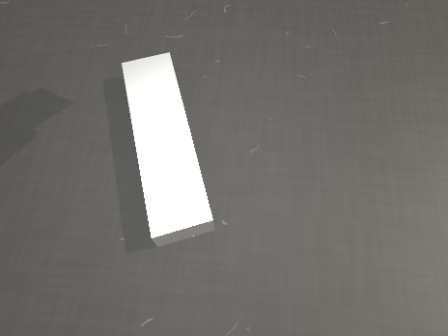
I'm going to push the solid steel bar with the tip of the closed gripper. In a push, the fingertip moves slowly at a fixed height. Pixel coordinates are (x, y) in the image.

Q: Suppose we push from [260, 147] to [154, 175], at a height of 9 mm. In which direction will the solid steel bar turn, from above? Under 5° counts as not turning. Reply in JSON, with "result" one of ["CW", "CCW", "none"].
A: {"result": "CW"}
